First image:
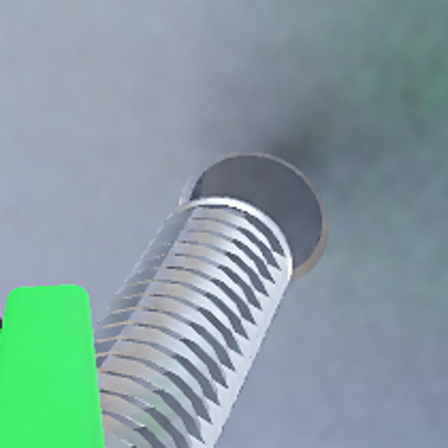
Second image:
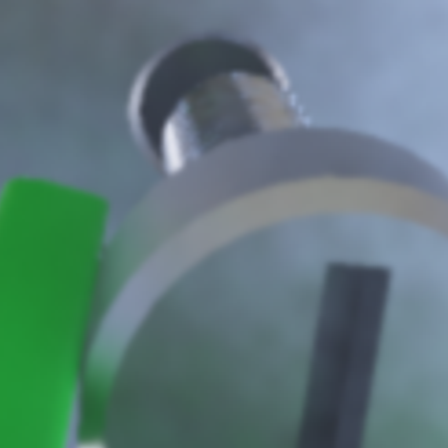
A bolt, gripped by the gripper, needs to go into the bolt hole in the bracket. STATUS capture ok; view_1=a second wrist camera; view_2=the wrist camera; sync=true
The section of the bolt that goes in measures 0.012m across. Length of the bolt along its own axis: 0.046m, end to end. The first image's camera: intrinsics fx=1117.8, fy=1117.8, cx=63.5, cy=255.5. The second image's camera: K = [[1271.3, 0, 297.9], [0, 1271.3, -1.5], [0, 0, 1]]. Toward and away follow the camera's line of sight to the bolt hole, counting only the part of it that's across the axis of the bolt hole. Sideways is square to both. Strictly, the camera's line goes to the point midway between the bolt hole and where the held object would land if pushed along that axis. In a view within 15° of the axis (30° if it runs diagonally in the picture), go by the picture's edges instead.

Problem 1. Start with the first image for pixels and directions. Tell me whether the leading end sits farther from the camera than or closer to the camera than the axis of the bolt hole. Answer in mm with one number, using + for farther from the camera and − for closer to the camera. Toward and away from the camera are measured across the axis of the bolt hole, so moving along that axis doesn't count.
-1.1

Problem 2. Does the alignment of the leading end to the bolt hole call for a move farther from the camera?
Yes

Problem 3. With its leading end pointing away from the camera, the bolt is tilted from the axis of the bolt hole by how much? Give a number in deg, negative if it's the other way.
-1
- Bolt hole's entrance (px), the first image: (252, 221)
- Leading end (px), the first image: (225, 254)
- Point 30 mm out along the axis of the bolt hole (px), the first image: (140, 415)
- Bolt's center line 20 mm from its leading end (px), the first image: (147, 395)
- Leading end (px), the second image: (235, 142)
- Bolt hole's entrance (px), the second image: (211, 110)
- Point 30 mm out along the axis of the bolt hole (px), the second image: (258, 234)
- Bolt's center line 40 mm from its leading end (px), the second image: (312, 368)
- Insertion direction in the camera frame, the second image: [-0.17, -0.18, 0.97]
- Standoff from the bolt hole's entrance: 8.5 mm
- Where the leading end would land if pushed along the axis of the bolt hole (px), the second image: (224, 114)
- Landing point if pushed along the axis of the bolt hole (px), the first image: (252, 210)
